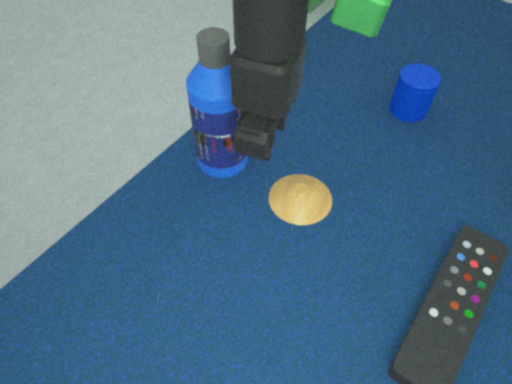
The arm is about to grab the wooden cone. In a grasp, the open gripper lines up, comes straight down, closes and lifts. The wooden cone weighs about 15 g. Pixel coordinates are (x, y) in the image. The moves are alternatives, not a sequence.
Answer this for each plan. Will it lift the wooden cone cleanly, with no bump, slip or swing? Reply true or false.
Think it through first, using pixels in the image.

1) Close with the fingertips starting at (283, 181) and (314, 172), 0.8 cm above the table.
Way in: a finger hits the wooden cone at (287, 187).
Answer: false

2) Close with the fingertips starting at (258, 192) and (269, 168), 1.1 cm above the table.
Way in: clear.
Between the pads: nothing. They close 0.8 cm short of it.
Answer: false
